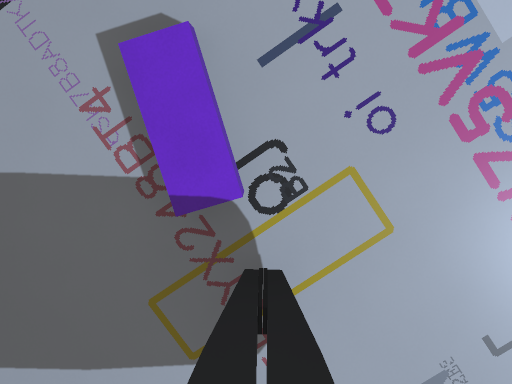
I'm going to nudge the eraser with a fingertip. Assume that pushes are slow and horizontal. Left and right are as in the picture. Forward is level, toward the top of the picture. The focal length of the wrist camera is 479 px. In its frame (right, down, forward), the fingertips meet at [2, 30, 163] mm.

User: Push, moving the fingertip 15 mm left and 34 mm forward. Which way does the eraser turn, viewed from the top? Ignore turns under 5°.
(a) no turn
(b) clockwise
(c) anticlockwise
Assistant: a
